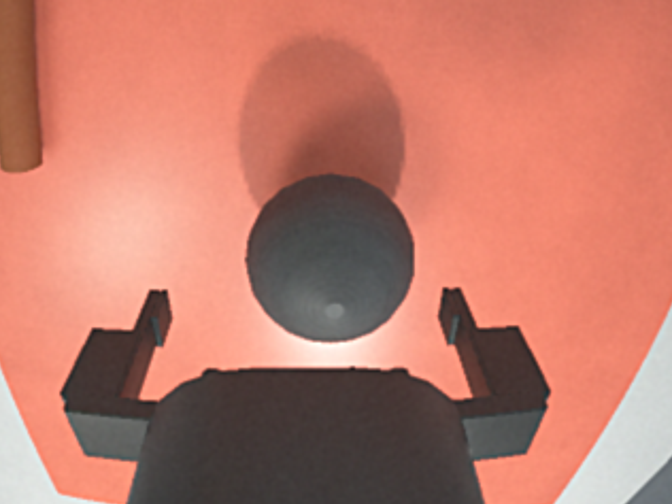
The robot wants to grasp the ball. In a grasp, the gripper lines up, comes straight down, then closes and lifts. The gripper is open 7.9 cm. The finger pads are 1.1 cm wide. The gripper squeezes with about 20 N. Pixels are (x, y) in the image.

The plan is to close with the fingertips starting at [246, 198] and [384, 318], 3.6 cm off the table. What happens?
It's held firmly, and lifts cleanly.
